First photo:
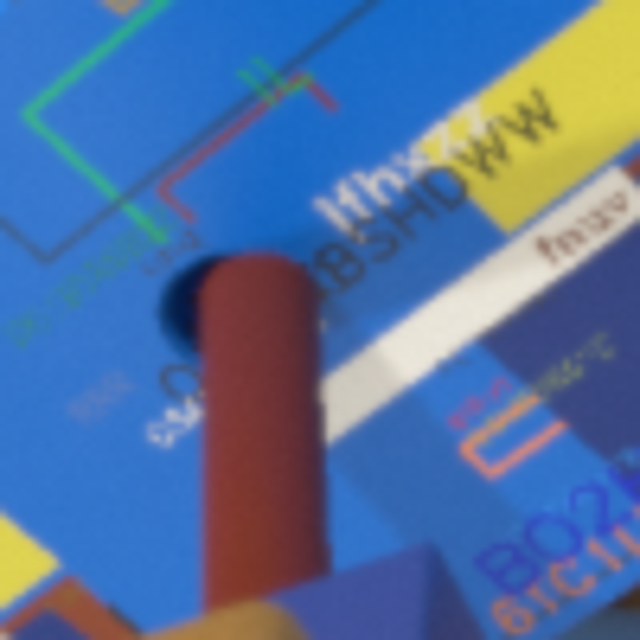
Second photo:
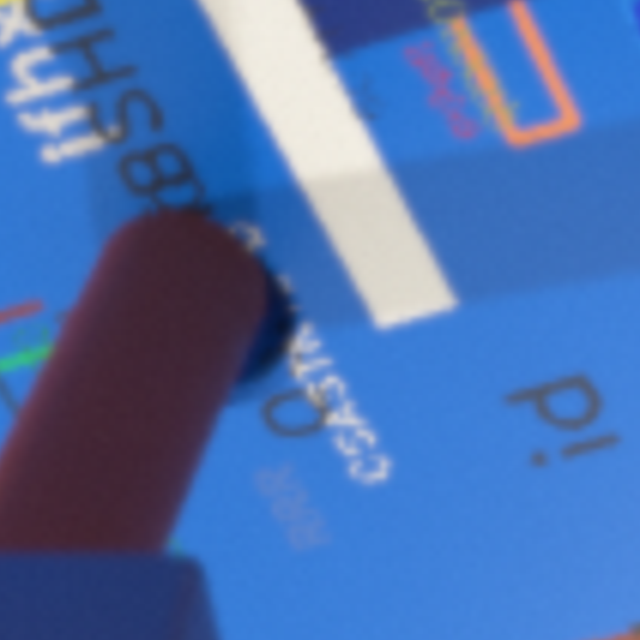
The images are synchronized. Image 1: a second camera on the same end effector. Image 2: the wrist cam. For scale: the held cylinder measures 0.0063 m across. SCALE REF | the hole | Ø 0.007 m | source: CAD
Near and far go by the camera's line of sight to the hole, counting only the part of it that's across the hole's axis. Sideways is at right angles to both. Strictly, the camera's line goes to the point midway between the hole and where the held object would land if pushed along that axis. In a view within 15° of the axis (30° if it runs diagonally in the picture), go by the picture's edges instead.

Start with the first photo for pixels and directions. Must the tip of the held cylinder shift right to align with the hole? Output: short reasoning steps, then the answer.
Tip at (260, 301), hole at (232, 314)
Gap along the axis ≈ 0.3 mm
Pushed straight in, it lands at (260, 298)
Its miss has a component of 27.2 px right
Scale that way ≈ 18.77 px/mm
Offset = 27.2 / 18.77 = 1.4 mm
Answer: no
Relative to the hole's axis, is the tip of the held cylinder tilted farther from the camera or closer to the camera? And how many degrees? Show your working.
If it were straight, the held cylinder would be seen about 34° from end-on
It's seen about 36° from end-on
Its back end leans 36 - 34 = 2° farther from the camera, so its tip points closer to the camera
Answer: 2 deg closer
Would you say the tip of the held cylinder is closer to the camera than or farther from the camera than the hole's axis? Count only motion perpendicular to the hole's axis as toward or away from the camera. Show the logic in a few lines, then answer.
The first photo: tip at (260, 301), hole at (232, 314)
The second photo: tip at (182, 282), hole at (202, 319)
Let g be the gap along the axis, d the offset away from the first photo's camera, and s the offset to the right in the first photo
s ≈ 1.5 mm
In the first photo it looks -0.8 mm out along the axis: 0.56 g + 0.83 d - 0.01 s = -0.8
In the second photo it looks -1.3 mm across the axis (right is positive): 1.0 d - 0.07 s = -1.3
Solving: g = 0.4 mm, d = -1.2 mm
Answer: closer
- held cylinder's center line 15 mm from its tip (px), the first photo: (264, 478)
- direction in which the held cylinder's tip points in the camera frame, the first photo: [-0.04, -0.69, 0.72]
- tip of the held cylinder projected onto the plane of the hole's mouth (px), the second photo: (184, 278)
